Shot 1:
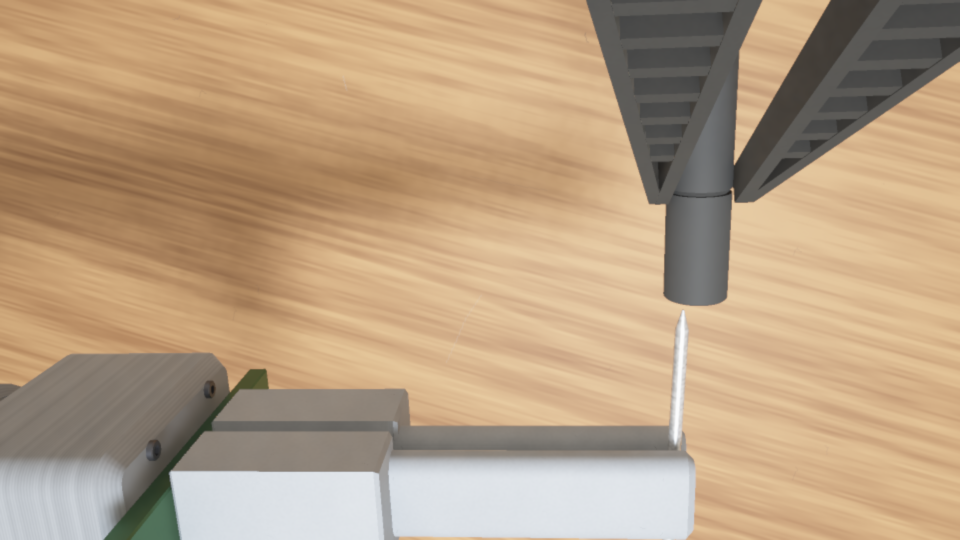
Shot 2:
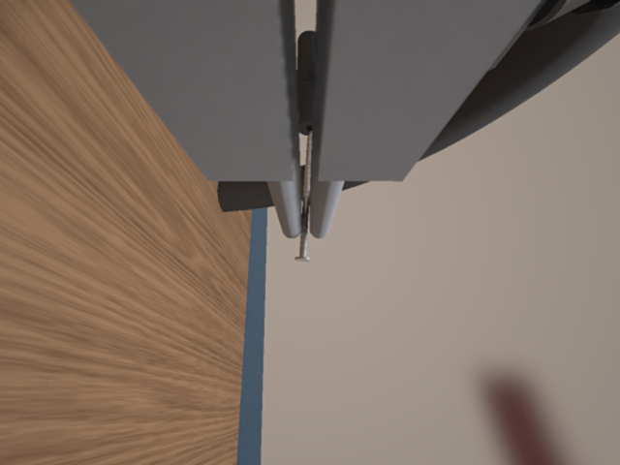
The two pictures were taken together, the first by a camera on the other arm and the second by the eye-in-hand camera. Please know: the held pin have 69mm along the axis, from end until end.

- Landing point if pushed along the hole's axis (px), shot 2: (310, 125)
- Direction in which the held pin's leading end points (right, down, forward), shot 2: [0.06, -0.96, 0.27]
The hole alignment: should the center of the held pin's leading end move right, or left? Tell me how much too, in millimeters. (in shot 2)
0 mm
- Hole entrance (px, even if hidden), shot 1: (694, 296)
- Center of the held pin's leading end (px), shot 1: (683, 309)
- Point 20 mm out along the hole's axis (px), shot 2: (310, 162)
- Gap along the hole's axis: 3 mm
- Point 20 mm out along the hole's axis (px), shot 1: (691, 376)
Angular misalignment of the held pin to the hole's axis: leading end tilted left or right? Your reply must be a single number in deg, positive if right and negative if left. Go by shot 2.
3
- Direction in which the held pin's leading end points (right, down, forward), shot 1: [-0.02, -0.94, -0.34]
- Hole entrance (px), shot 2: (310, 128)
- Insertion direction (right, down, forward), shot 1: [-0.04, -0.96, -0.28]
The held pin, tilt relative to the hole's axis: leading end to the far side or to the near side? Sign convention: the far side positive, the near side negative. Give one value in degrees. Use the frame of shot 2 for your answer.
1
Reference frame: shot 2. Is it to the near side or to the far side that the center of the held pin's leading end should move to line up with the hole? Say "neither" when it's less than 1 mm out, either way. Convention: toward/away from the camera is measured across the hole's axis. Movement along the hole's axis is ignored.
Far side
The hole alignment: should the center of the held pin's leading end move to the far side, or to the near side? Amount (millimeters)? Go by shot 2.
3 mm to the far side
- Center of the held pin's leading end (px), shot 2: (310, 130)
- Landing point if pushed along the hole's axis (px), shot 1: (683, 297)
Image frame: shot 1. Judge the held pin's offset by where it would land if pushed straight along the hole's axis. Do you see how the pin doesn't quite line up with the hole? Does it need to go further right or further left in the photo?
It needs to go further right.
